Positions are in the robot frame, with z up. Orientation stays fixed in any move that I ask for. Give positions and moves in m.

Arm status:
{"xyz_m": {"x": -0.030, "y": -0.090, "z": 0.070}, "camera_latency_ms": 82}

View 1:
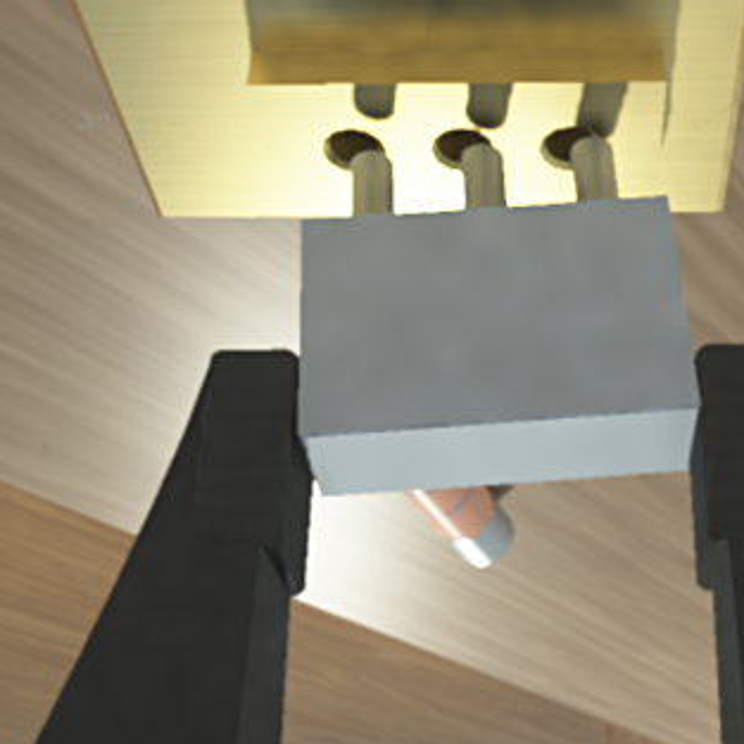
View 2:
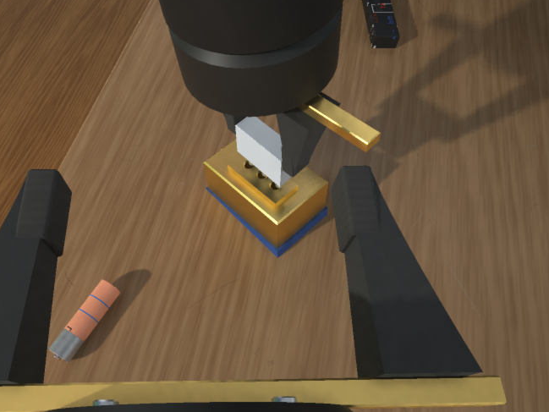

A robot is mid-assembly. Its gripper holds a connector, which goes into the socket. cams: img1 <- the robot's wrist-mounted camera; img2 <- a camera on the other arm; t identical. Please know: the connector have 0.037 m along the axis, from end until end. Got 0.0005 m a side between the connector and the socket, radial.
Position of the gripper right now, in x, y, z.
{"x": -0.030, "y": -0.090, "z": 0.070}
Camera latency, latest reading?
82 ms
